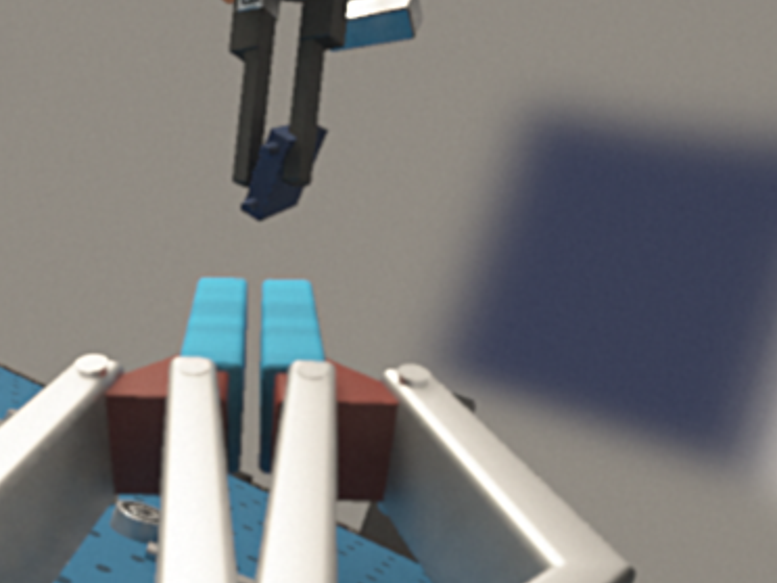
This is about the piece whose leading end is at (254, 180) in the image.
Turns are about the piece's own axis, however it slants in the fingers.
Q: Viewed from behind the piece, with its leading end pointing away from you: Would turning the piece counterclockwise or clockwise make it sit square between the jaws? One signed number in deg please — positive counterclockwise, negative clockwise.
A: -31
